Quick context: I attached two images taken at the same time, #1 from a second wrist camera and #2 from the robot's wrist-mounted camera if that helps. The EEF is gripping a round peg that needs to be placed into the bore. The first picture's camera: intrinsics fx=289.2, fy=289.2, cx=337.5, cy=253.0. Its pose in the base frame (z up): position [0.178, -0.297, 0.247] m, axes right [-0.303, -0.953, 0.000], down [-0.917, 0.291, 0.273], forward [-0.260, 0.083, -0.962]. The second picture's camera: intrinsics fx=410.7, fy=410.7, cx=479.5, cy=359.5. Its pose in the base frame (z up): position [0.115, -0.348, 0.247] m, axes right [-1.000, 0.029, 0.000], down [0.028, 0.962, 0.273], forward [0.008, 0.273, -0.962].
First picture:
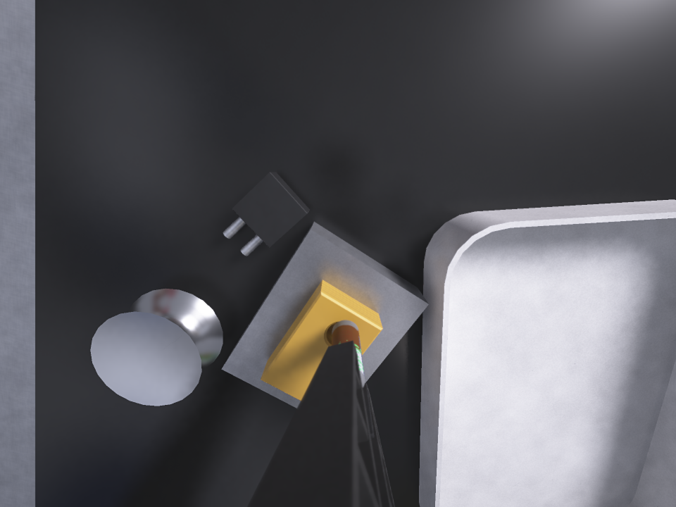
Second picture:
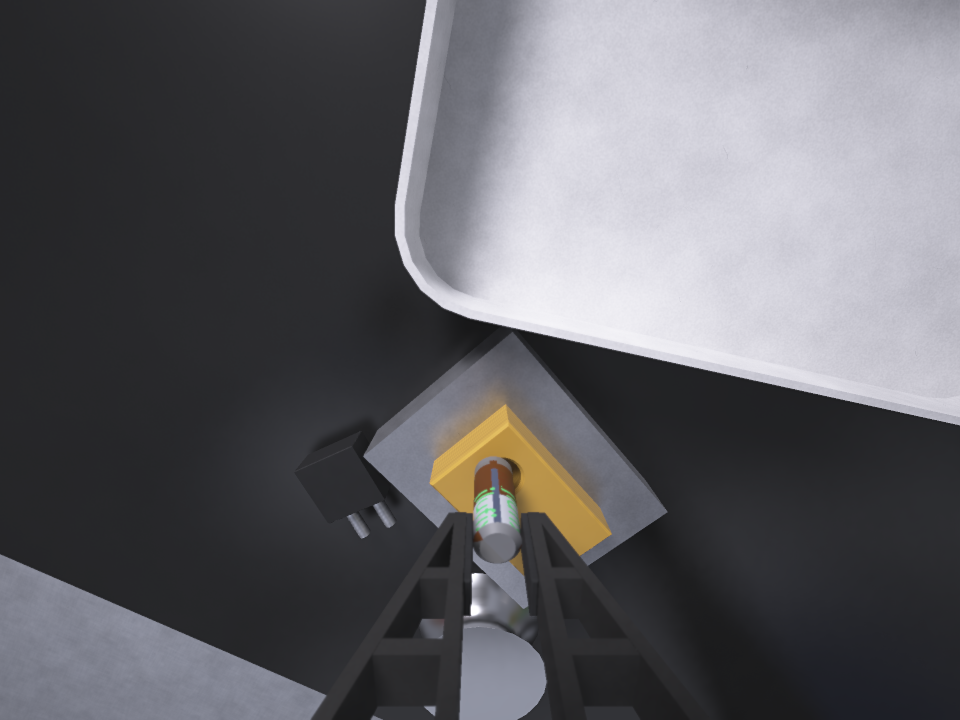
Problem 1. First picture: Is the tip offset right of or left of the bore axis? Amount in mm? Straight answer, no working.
2.2 mm right
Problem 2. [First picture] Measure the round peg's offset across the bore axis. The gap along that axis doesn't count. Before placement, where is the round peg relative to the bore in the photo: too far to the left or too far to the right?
It's too far to the right.
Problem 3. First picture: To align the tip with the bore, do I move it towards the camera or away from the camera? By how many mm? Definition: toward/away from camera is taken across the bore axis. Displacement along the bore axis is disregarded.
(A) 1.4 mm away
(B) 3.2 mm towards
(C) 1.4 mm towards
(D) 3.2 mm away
D
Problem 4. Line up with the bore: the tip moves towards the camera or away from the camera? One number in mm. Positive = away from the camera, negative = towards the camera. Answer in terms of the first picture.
3.2
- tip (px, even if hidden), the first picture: (345, 330)
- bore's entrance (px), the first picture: (340, 336)
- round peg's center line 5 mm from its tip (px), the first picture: (345, 336)
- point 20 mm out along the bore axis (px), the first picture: (340, 365)
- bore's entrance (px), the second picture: (501, 478)
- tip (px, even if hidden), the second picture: (493, 470)
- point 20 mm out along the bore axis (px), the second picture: (504, 520)
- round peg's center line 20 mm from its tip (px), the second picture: (495, 511)
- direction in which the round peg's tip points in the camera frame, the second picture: [0.00, -0.27, 0.96]
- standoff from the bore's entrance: 0.1 mm
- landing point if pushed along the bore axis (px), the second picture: (493, 470)
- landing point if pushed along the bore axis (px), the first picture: (345, 329)
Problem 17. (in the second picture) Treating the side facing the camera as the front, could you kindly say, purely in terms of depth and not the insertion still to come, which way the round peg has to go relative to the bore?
Toward the back
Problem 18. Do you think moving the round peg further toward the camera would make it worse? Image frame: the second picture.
Yes
